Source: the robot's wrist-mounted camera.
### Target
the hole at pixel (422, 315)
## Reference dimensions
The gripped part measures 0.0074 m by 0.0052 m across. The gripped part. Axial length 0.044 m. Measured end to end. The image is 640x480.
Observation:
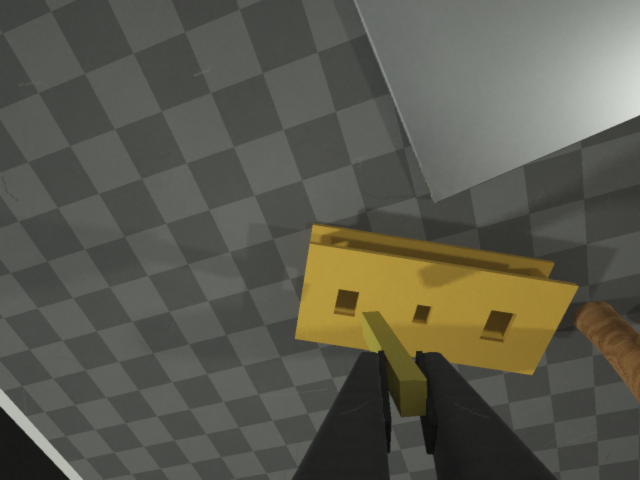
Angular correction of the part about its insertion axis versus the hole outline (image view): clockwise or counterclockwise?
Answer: clockwise

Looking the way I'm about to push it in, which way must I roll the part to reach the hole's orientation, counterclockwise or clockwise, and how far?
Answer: Clockwise, 12°.

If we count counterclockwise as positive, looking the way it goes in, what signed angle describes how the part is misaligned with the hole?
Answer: 12°

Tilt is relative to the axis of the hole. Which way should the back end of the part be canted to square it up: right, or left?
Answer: It should be canted left.

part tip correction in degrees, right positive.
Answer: 10

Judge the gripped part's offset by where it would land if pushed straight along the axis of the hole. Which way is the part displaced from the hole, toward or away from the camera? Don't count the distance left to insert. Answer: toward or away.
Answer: toward

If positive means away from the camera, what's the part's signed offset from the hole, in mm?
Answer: -14.3 mm

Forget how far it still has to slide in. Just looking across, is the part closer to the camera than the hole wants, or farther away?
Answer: closer

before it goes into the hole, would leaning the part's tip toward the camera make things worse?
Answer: no

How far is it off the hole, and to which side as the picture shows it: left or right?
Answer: 17.2 mm to the left

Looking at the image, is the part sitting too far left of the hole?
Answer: Yes

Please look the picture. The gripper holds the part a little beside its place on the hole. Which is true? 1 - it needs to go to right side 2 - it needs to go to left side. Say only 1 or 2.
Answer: 1
